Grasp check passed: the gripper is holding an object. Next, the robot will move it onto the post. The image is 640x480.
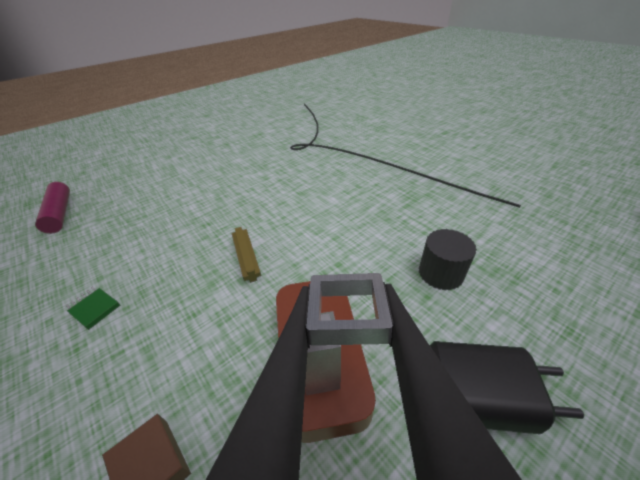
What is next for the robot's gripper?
Swing the object's top 10° toward the viewer, pivoting on its bottom. Turn it 10° anticlockwise, as seen from its top. Shift the object 11.2 mm to the left and 5.9 mm away from the viewer. Then push it straight on.

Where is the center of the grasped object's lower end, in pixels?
(347, 314)

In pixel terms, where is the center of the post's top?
(316, 328)

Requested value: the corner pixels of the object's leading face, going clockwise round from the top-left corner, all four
(312, 290), (380, 288), (391, 344), (308, 346)

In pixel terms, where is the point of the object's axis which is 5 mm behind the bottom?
(347, 303)

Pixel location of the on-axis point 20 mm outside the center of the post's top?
(313, 297)

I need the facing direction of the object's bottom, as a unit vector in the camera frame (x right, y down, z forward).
[0.07, 0.84, 0.54]

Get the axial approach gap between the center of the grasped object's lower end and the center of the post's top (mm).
18.1 mm

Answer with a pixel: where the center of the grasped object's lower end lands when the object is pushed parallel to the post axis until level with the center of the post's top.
(346, 342)

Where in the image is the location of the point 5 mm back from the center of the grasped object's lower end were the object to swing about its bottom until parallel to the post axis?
(348, 305)
